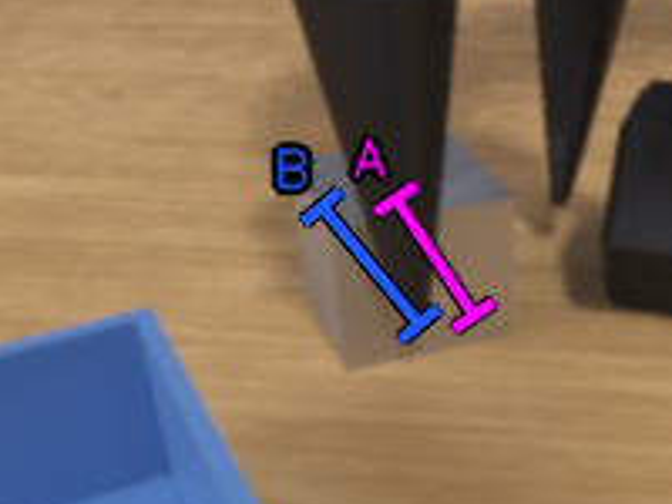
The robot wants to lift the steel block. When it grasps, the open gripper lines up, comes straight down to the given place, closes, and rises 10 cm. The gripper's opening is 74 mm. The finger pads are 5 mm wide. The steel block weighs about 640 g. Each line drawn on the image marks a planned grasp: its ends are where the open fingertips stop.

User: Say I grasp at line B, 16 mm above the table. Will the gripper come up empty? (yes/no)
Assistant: no
